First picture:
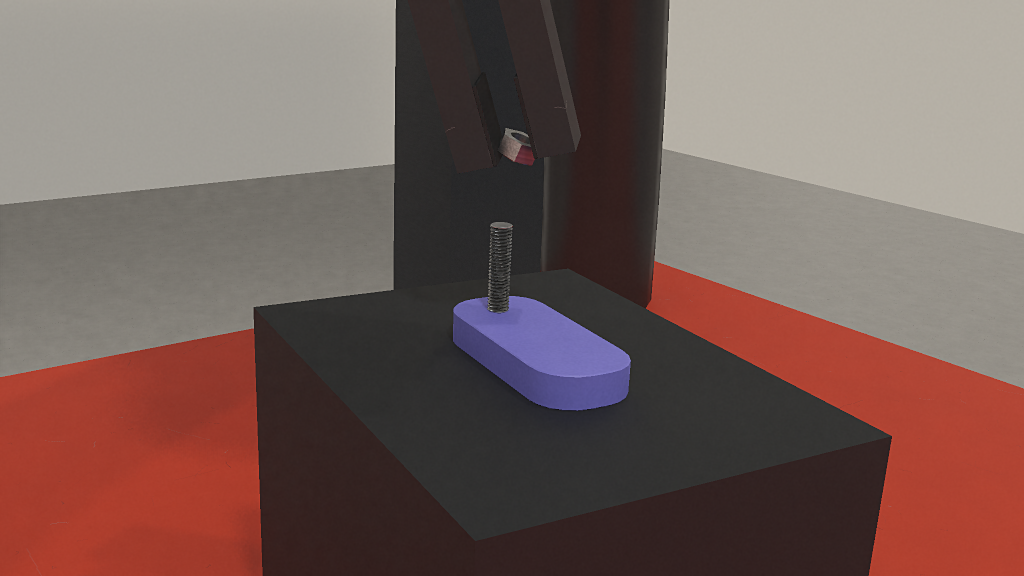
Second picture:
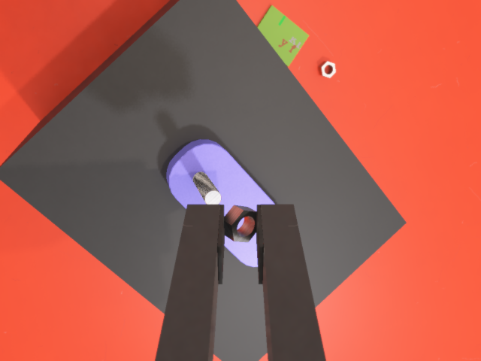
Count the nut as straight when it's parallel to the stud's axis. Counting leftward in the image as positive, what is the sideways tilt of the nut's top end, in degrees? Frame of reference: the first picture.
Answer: -20°
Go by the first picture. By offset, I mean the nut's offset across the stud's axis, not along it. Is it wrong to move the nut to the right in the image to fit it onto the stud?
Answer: Yes
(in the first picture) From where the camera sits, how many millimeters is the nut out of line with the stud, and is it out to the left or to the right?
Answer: 2.7 mm, to the right
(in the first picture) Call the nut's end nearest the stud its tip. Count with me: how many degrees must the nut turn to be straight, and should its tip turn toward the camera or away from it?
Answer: 8 degrees, toward the camera.
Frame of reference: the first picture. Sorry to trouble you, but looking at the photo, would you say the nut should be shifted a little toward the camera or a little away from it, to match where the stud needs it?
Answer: away
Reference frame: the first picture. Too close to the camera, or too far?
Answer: Too close.
